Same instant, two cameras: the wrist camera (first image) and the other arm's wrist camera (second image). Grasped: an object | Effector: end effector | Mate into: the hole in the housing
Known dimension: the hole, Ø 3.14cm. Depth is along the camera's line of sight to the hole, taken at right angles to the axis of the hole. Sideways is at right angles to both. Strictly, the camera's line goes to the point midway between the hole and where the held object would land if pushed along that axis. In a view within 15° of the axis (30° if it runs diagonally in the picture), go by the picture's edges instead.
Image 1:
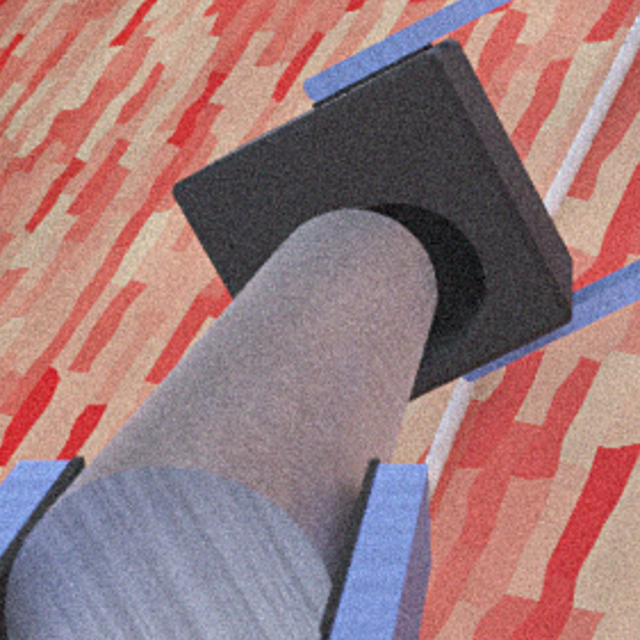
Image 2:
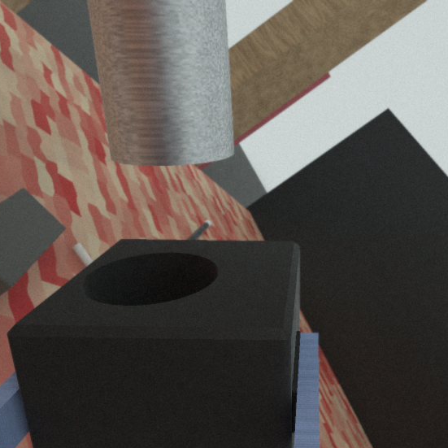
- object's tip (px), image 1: (353, 291)
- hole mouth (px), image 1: (398, 288)
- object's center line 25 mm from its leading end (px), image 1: (326, 339)
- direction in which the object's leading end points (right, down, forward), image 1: [-0.02, -0.18, 0.98]
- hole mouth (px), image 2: (152, 275)
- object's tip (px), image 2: (174, 154)
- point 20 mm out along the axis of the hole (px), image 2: (144, 195)
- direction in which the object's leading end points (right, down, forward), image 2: [0.00, 0.94, 0.34]
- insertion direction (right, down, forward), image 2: [-0.01, 0.95, 0.32]
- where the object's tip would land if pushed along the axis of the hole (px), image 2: (184, 277)
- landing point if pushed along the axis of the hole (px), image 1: (381, 247)
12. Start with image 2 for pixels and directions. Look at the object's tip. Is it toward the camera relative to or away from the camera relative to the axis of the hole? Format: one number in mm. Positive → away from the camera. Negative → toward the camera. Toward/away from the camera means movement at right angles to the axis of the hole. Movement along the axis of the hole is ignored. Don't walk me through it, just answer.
-4
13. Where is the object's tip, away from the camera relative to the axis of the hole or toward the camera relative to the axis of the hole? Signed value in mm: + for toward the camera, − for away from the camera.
4
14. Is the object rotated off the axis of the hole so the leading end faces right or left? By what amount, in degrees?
1.1° right
